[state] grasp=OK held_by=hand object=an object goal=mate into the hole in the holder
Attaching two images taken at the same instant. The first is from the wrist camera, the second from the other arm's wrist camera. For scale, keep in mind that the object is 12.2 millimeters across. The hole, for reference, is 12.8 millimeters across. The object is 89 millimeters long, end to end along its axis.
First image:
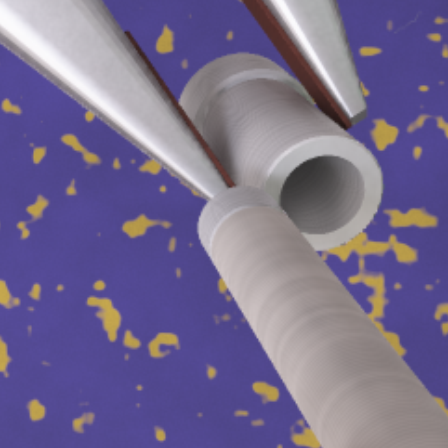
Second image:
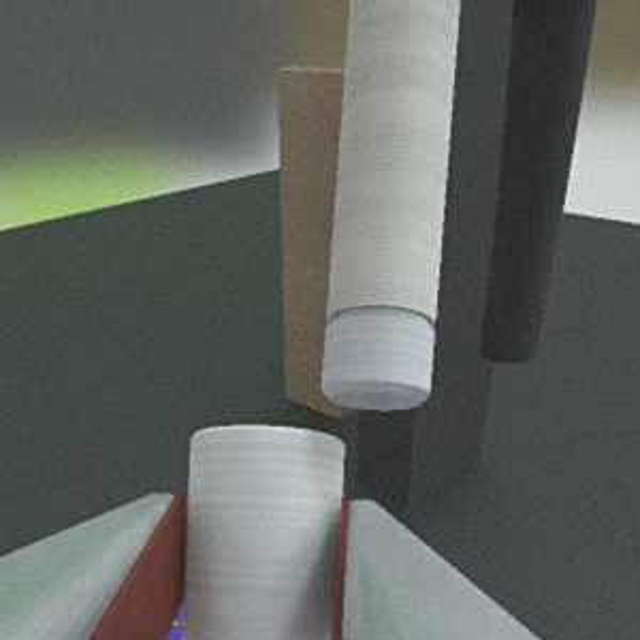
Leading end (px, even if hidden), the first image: (238, 222)
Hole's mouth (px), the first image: (322, 195)
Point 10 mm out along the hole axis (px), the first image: (349, 221)
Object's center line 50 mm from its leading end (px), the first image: (362, 402)
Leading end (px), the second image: (374, 401)
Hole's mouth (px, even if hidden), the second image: (267, 440)
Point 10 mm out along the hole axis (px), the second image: (271, 359)
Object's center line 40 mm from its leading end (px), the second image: (401, 45)
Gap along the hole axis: 3.7 mm
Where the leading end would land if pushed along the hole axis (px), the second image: (373, 434)
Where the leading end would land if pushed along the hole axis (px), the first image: (230, 212)
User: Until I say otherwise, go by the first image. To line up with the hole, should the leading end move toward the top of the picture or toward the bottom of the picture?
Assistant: Up
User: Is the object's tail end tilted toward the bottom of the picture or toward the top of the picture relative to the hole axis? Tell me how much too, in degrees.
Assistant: Up, 0.6 degrees
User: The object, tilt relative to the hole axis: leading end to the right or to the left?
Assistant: Right
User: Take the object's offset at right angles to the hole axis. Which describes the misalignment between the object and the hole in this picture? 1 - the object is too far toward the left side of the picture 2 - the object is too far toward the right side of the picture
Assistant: 1
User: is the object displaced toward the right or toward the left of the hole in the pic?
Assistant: toward the left
